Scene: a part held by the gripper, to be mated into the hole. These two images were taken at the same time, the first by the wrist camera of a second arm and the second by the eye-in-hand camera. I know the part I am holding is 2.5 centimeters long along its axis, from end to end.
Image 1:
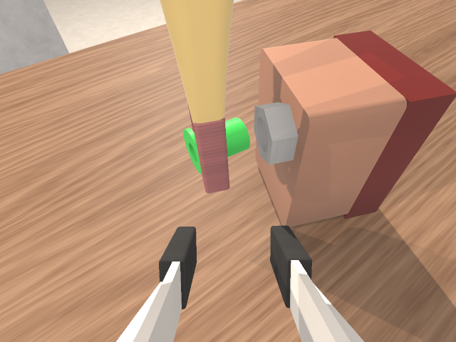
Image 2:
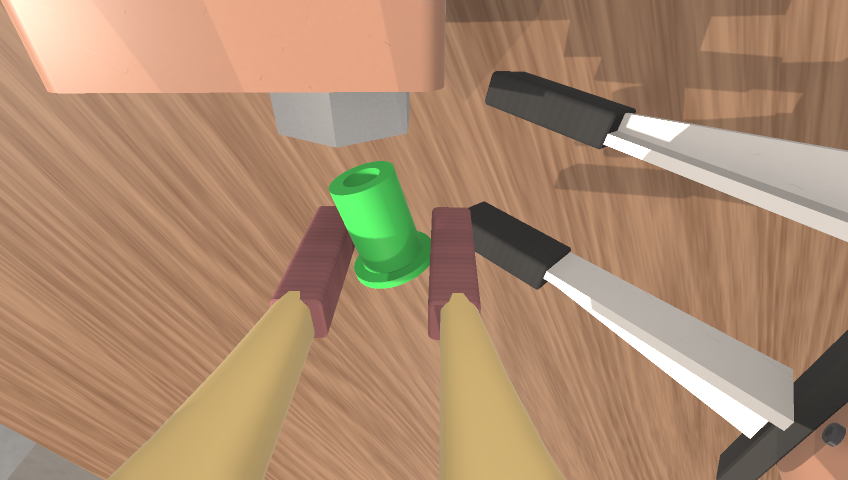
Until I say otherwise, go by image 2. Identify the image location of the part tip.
[361, 177]
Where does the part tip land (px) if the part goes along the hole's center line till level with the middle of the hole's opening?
[356, 129]
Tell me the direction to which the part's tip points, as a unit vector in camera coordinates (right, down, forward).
[-0.27, -0.81, -0.53]
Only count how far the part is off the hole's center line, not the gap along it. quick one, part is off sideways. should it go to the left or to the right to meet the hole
to the left
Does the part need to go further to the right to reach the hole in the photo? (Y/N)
N
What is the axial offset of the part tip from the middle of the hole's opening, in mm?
11.2 mm
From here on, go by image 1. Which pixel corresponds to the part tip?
[241, 133]
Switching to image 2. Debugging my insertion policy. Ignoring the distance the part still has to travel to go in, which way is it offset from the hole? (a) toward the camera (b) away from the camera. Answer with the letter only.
a
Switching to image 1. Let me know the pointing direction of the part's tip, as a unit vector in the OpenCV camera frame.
[0.88, -0.38, 0.29]
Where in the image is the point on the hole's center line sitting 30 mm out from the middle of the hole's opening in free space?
[202, 145]
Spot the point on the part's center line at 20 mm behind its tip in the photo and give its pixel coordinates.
[203, 148]
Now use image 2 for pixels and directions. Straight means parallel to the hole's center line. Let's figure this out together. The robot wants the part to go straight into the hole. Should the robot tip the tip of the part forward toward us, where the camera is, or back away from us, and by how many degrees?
Forward toward us, 3 degrees.
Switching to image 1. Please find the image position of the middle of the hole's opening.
[262, 134]
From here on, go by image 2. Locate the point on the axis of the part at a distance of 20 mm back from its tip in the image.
[389, 245]
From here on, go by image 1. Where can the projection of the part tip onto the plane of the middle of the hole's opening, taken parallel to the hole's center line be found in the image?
[264, 129]
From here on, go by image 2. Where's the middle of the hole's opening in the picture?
[348, 121]
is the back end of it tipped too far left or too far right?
right
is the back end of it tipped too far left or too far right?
right
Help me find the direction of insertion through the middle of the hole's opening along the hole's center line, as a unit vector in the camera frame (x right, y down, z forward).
[0.00, -0.83, -0.55]
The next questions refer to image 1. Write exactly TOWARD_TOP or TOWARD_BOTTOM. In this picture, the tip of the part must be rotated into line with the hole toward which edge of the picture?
TOWARD_BOTTOM
